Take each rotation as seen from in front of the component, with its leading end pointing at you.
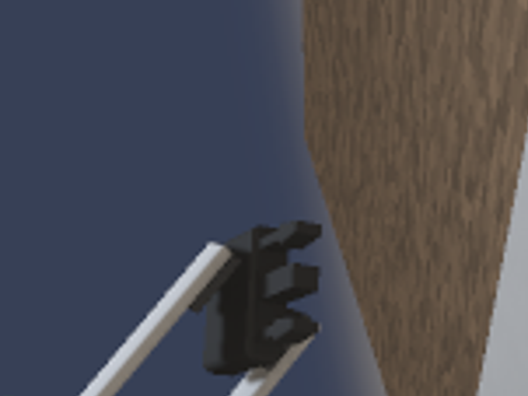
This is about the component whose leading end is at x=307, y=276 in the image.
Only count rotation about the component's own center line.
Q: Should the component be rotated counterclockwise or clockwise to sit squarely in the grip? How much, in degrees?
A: 30.4° clockwise
